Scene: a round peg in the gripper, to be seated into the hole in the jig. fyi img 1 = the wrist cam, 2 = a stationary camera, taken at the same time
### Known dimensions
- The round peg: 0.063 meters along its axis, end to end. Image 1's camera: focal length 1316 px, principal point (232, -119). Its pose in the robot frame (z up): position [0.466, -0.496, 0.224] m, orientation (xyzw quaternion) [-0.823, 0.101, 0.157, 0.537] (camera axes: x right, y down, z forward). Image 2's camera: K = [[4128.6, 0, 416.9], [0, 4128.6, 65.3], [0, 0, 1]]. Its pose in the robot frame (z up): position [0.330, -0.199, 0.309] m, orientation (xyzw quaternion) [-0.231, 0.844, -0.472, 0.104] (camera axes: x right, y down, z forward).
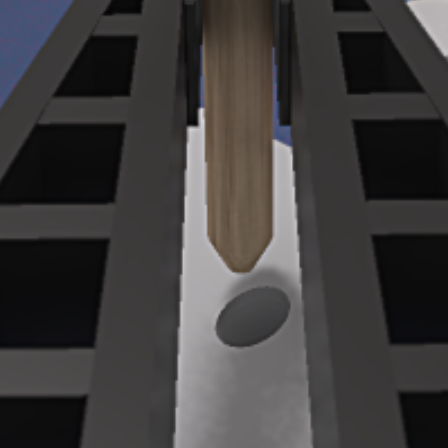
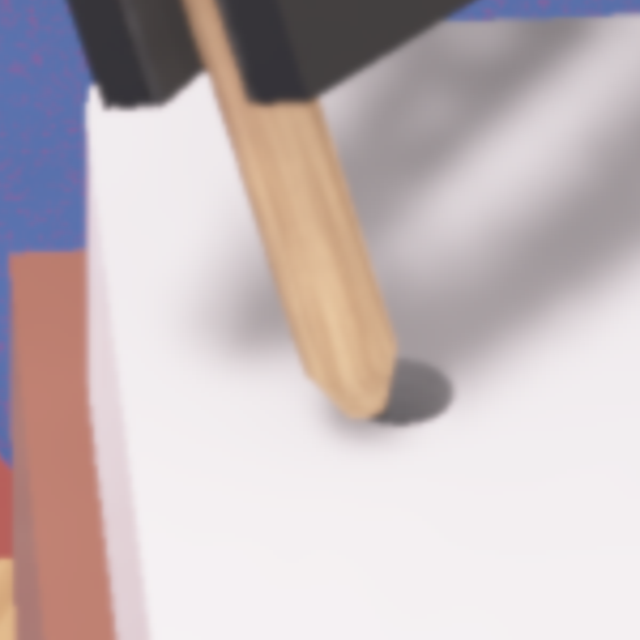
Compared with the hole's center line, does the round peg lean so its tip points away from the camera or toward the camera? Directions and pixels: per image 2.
Toward
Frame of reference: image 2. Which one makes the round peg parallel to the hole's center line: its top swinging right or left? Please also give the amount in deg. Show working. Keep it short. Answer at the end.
Tip at (366, 408)
20 mm back along its center line: (281, 142)
If it were straight, that would be at (377, 158)
The difference has a component of 97.4 px left
At about 15.49 px/mm, that's 97.4 / 15.49 = 6.3 mm
Its top leans asin(6.3 / 20) = 18° that way, so its tip points right
Answer: 18° right
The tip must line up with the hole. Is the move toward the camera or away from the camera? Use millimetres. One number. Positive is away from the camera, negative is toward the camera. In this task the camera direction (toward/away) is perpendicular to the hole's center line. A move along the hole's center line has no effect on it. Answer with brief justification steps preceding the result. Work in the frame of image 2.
Image 2: tip at (366, 408), hole at (398, 391)
Image 1: tip at (240, 264), hole at (252, 316)
Let g be the gap along the axis, d the offset away from image 2's camera, and s the offset to the right in image 2
s ≈ -2.1 mm
In image 2 it looks -1.2 mm out along the axis: 0.8 g + 0.6 d = -1.2
In image 1 it looks 4.8 mm out along the axis: 0.78 g - 0.62 d - 0.11 s = 4.8
Solving: g = 2.1 mm, d = -4.8 mm
Answer: 4.8
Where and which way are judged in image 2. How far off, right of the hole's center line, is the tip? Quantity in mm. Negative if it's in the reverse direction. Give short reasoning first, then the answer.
Tip at (366, 408), hole at (398, 391)
Gap along the axis ≈ 2.1 mm
Pushed straight in, it lands at (365, 433)
Its miss has a component of 31.4 px left
Scale that way ≈ 14.82 px/mm
Offset = 31.4 / 14.82 = 2.1 mm
Answer: -2.1
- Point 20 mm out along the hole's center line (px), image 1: (171, 153)
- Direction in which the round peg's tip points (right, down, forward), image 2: [0.27, 0.89, 0.36]
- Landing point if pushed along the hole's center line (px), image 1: (248, 280)
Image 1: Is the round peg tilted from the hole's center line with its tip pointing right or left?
Left
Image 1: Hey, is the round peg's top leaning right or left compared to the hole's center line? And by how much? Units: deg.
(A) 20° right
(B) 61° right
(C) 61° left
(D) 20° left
A
